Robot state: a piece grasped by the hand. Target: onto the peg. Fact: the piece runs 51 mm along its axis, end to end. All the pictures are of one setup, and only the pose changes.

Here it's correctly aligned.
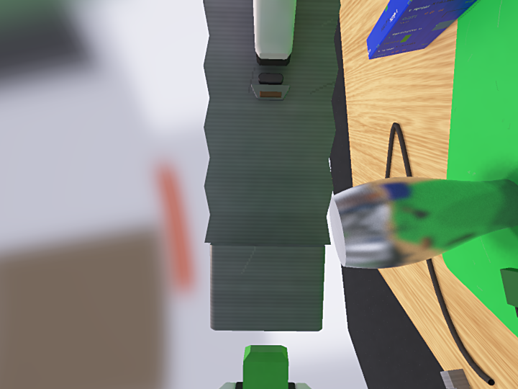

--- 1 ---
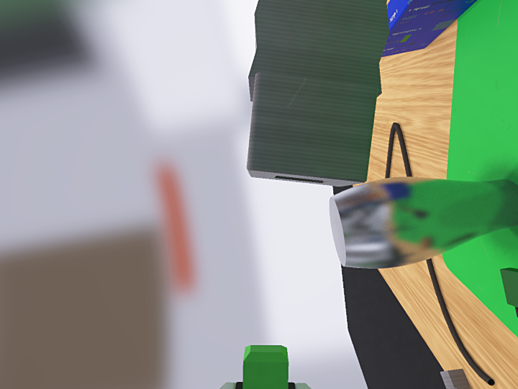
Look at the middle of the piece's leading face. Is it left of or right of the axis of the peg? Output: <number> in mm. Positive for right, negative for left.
5.2

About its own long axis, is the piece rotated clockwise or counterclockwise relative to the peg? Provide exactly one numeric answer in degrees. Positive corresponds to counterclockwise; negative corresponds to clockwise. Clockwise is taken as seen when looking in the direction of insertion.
2

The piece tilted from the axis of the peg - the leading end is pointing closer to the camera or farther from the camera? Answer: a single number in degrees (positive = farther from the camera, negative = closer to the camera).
-3
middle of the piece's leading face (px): (300, 179)

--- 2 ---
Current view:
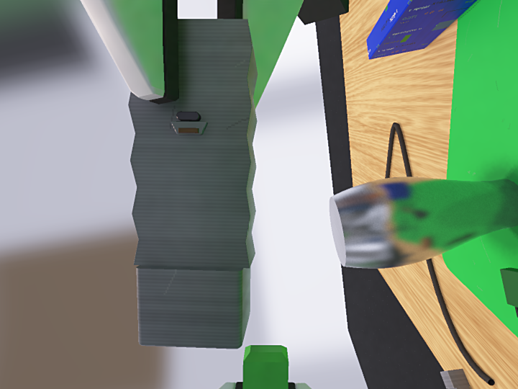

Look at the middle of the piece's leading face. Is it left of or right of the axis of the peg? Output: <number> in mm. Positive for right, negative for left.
-11.7

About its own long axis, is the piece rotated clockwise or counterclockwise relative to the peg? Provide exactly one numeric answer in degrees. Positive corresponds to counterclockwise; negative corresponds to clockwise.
-3

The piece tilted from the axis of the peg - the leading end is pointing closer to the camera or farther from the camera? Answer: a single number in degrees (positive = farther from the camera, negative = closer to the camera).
0
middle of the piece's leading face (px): (200, 327)

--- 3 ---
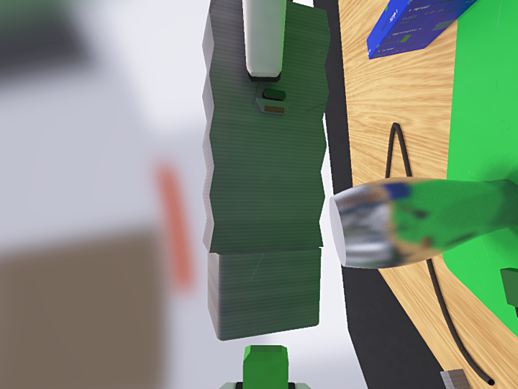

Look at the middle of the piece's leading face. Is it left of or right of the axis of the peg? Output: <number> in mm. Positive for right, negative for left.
-1.2

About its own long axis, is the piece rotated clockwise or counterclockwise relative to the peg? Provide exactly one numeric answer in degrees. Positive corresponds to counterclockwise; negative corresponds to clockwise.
19

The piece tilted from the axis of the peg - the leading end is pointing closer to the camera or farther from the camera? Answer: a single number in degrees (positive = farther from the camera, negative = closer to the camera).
-1
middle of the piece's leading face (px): (260, 315)

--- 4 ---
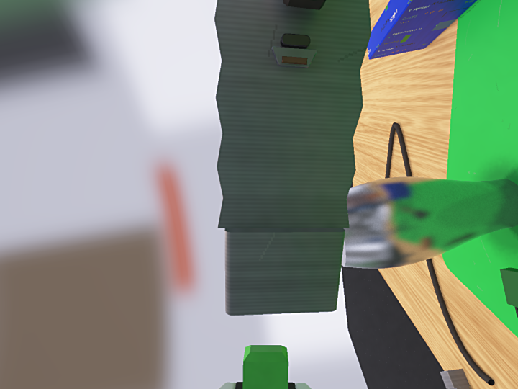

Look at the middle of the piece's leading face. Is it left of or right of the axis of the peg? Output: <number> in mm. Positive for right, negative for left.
1.7

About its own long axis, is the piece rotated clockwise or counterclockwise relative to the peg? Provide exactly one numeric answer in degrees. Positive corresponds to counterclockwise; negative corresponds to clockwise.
6

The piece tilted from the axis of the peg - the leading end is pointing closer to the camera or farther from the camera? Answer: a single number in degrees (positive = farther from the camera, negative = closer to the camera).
9
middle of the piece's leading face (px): (277, 291)

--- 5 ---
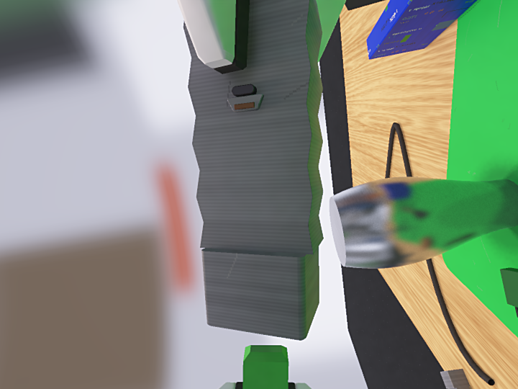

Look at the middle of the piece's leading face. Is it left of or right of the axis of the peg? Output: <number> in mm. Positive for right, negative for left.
0.0

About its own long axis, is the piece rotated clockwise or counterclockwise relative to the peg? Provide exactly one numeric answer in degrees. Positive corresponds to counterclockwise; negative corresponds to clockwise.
-20

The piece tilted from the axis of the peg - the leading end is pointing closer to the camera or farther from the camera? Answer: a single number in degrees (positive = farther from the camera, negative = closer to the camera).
3
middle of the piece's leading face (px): (266, 313)
